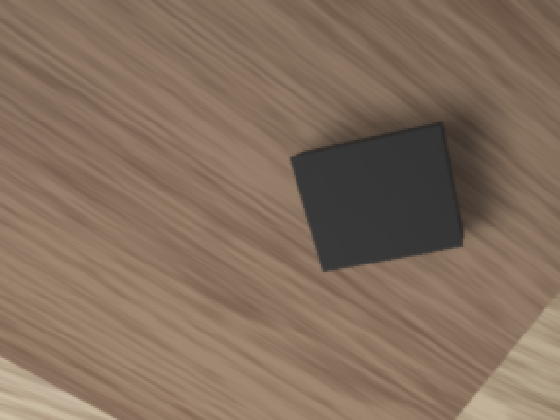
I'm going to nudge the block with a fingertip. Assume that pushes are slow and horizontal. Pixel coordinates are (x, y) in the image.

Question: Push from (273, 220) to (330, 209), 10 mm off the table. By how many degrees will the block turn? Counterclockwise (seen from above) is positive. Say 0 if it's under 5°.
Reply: 0
